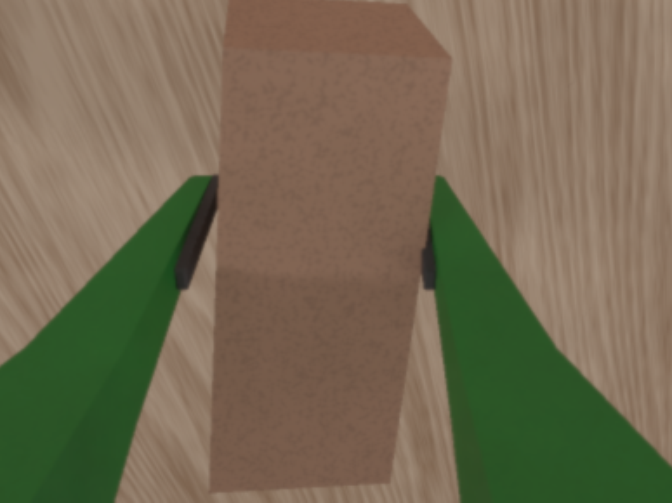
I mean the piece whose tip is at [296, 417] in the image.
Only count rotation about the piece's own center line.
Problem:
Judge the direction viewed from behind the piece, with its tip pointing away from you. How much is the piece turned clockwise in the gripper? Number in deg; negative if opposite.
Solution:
-8
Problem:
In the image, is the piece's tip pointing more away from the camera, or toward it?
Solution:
away
